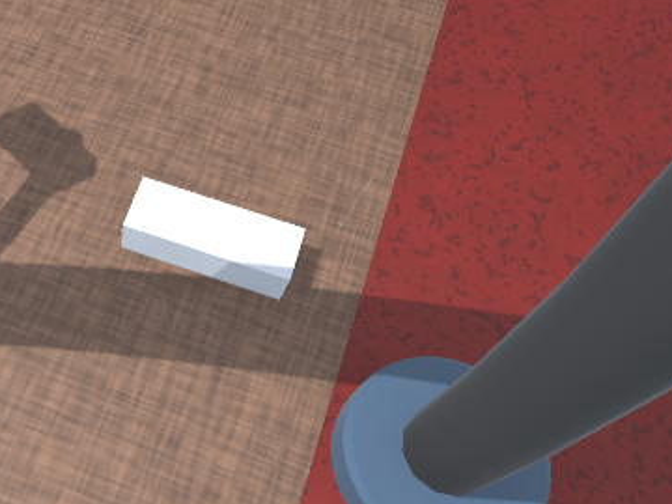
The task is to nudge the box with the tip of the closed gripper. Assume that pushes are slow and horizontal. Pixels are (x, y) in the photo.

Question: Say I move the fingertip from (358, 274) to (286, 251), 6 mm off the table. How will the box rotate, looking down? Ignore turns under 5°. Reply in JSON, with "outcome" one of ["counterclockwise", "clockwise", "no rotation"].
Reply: {"outcome": "no rotation"}
